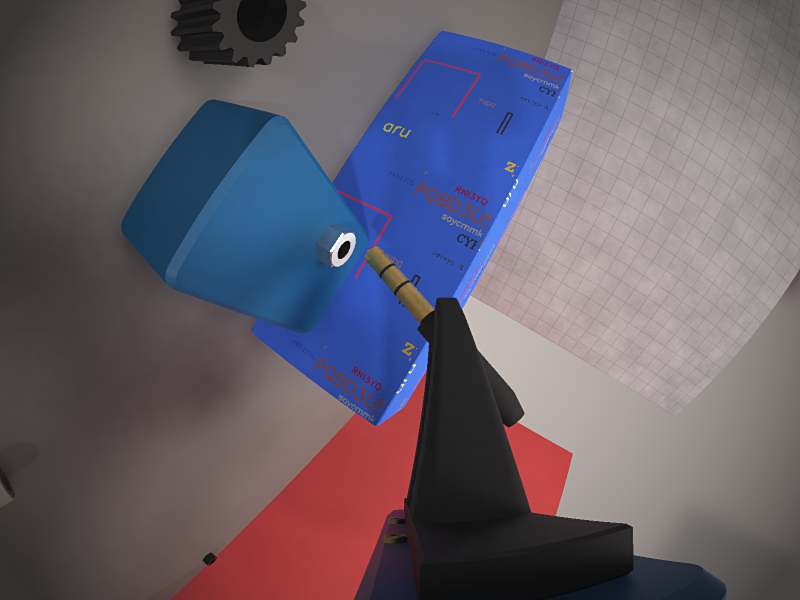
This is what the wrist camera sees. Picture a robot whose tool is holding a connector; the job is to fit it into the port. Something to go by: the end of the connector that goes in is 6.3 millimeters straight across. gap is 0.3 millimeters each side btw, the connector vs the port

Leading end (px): (370, 251)
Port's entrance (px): (343, 249)
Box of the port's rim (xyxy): [337, 240, 350, 259]
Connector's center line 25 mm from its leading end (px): (419, 307)
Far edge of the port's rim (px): (348, 252)
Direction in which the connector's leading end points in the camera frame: [-0.62, -0.73, 0.30]
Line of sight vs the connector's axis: 63.3°
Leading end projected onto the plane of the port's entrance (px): (351, 241)

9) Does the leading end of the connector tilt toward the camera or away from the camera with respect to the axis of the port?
Away

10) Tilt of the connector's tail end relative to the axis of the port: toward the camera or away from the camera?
Toward

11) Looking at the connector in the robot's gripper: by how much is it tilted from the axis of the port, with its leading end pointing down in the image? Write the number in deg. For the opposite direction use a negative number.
-18.1

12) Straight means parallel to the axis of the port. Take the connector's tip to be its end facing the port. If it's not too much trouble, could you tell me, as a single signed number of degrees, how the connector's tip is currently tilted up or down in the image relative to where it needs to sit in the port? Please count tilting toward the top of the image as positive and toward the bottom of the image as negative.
+18.1°

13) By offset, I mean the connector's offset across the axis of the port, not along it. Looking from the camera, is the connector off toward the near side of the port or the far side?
Far side

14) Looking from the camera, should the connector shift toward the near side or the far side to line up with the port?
Near side
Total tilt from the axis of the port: 18.4°
